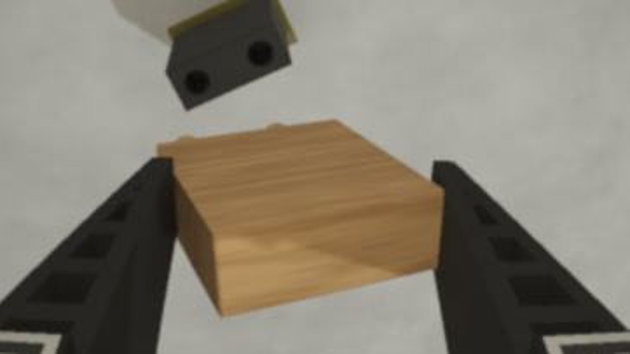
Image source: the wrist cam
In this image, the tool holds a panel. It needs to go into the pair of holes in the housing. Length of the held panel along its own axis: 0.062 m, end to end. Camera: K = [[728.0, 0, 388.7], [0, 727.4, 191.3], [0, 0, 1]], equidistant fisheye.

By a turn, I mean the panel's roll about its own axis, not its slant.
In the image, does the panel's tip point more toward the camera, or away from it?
away
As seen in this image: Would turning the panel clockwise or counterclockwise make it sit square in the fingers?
clockwise
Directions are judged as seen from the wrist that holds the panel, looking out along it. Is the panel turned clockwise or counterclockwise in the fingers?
counterclockwise
